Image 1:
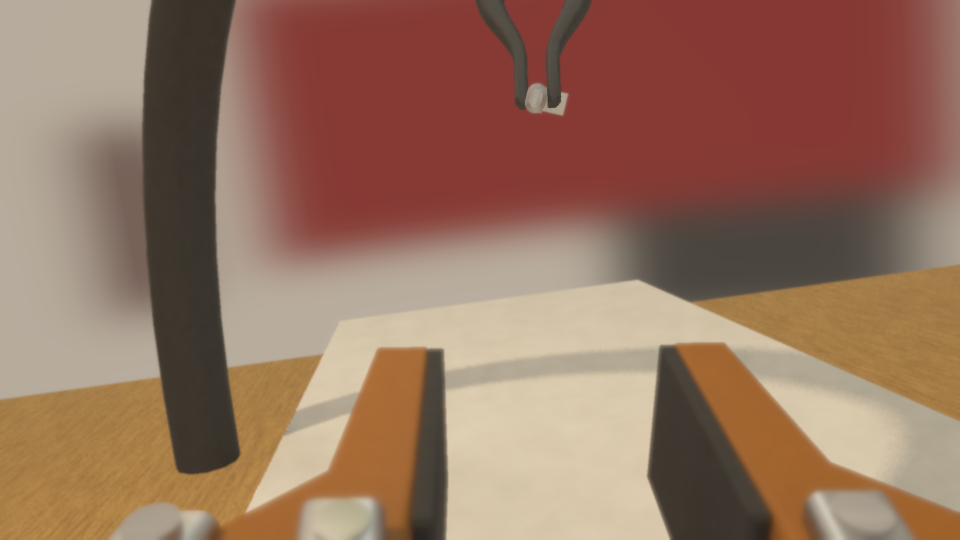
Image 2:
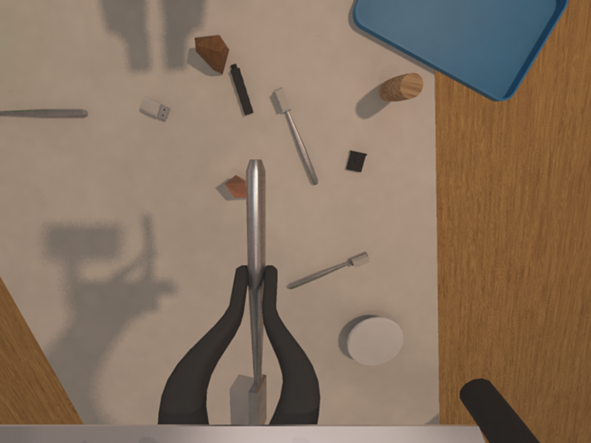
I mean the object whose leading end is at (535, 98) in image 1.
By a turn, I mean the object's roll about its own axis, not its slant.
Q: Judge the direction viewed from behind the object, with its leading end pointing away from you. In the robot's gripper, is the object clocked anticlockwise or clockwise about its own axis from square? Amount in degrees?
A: 15° anticlockwise
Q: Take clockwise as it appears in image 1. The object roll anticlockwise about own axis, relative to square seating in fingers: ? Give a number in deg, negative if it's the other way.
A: -15
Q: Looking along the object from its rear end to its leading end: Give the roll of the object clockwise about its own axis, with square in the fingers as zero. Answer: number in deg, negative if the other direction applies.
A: -15
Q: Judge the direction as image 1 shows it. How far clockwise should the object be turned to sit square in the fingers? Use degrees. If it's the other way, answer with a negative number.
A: -15
